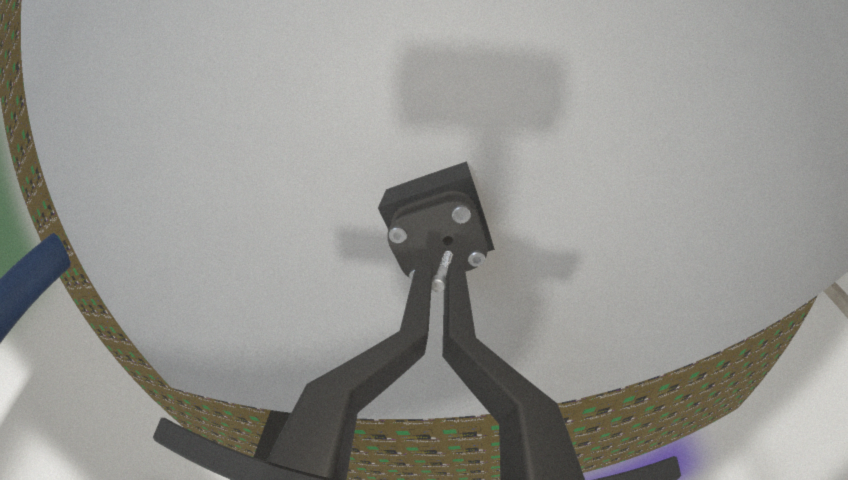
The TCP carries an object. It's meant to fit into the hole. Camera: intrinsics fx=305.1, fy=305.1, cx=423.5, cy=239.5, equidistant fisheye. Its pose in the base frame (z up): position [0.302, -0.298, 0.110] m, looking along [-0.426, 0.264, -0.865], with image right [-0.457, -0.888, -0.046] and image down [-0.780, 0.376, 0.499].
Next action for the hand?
Tilt the object's rear end 11° right and 2° away from the camera, pivoting on its tip. Shift the object 1 mm away from the camera. Then slide it straight in.

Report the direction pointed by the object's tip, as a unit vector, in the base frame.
[-0.11, -0.16, -0.98]

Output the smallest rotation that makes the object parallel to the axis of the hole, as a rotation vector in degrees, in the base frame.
[9, -7, 0]

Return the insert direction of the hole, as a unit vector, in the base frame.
[0.00, 0.00, -1.00]

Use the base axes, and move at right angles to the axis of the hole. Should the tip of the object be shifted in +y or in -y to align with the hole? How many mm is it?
0 mm

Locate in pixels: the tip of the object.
[448, 254]

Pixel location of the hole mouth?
[448, 240]

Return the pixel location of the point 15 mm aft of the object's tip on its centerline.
[439, 279]

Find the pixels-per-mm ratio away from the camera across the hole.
2.3

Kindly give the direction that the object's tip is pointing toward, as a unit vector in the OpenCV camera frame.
[0.24, -0.46, 0.85]

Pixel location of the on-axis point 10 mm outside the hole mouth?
[448, 255]

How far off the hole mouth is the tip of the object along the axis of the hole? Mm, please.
12 mm

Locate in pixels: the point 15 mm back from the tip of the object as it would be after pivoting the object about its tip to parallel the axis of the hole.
[449, 281]

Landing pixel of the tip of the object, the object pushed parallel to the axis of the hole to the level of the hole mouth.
[447, 237]
